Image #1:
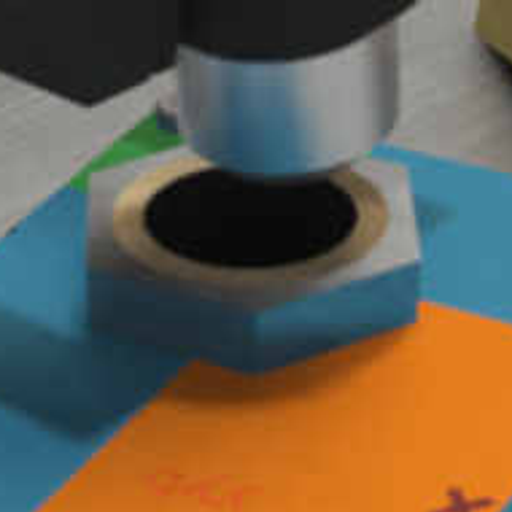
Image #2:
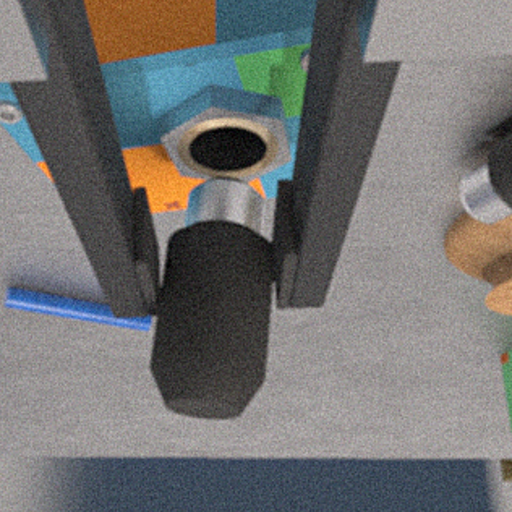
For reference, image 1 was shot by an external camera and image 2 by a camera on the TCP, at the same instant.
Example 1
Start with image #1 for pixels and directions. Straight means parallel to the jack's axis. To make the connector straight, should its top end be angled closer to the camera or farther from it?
It should be angled farther from the camera.
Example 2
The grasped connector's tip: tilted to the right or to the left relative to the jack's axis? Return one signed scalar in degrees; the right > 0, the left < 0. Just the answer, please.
+4
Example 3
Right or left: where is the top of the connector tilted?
left
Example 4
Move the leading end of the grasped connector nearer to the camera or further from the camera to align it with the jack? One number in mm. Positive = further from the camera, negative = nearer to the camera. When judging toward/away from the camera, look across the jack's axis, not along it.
+2.7
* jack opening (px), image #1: (250, 215)
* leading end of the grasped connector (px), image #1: (291, 142)
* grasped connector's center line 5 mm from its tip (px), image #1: (286, 83)
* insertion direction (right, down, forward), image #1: [0.05, 0.77, 0.64]
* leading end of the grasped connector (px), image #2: (227, 191)
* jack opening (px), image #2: (227, 149)
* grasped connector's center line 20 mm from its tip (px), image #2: (218, 276)
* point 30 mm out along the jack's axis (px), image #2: (229, 279)
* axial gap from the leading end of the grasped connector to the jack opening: 7.7 mm
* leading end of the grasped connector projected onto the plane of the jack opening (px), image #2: (227, 161)
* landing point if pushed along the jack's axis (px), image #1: (289, 232)
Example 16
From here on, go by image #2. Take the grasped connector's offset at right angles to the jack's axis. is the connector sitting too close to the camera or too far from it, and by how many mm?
too far from the camera, 4.1 mm
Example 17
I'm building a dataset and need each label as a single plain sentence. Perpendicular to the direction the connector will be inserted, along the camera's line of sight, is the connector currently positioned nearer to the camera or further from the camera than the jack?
It is positioned further from the camera.
